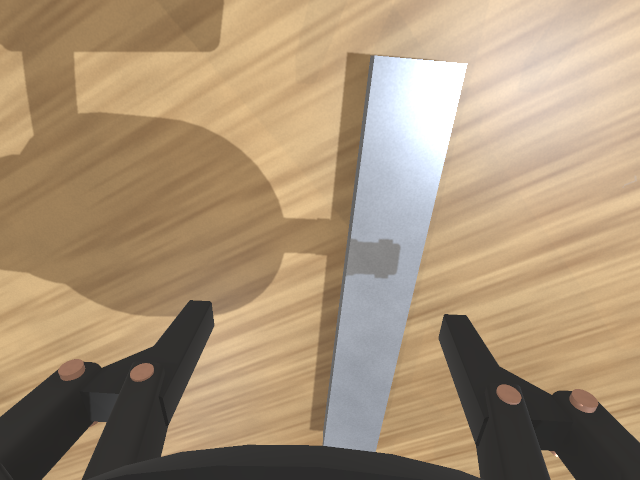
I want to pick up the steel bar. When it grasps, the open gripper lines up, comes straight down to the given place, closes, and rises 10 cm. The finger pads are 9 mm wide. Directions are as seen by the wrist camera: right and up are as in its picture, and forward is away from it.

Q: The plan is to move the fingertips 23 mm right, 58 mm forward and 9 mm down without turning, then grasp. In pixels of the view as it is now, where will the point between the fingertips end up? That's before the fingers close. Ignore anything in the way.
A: (375, 312)

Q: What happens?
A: It's held firmly, and lifts cleanly.
